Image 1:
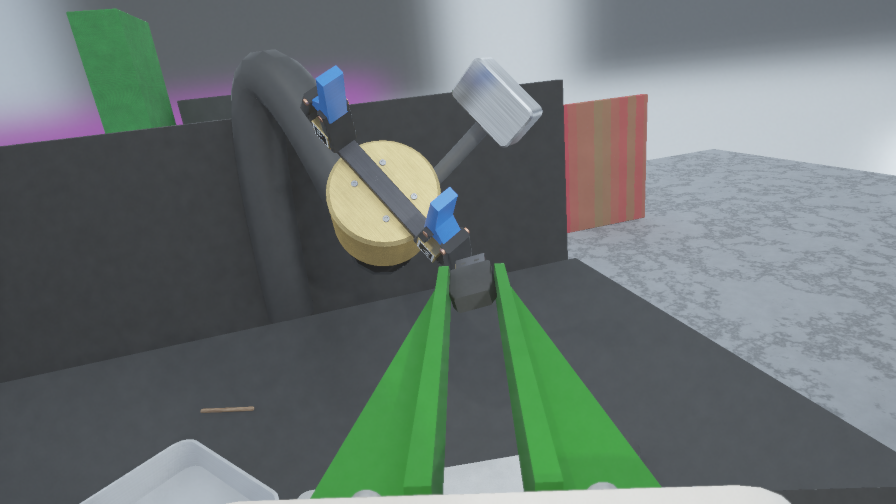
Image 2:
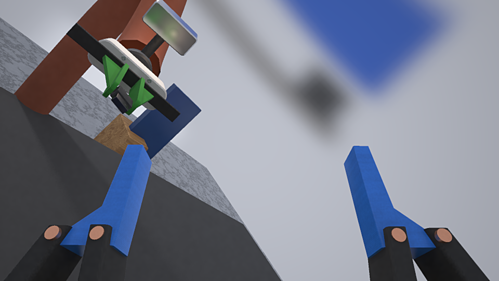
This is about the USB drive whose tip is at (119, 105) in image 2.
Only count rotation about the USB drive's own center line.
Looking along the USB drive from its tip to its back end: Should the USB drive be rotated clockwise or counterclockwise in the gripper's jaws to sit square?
Counterclockwise
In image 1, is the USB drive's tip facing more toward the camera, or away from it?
Away
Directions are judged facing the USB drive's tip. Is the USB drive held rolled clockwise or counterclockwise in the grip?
Clockwise
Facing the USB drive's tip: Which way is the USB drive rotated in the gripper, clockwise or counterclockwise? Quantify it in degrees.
Clockwise, 14 degrees
